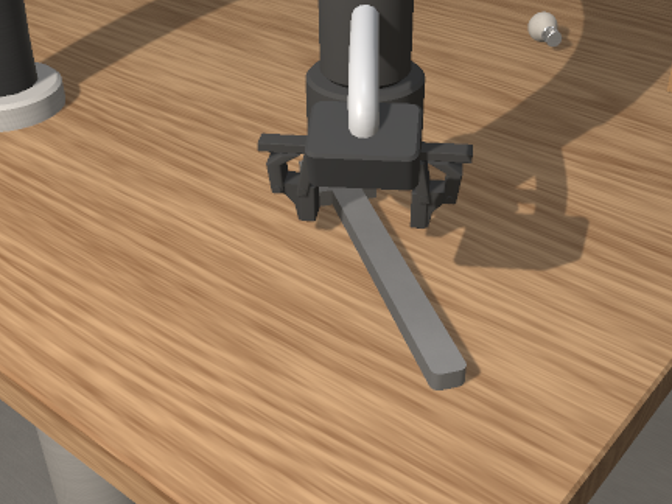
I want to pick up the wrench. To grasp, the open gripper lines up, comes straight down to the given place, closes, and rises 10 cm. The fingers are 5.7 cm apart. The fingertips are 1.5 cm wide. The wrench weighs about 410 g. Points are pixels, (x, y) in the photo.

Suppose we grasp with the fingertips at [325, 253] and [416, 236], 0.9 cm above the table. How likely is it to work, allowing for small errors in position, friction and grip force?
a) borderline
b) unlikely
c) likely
a
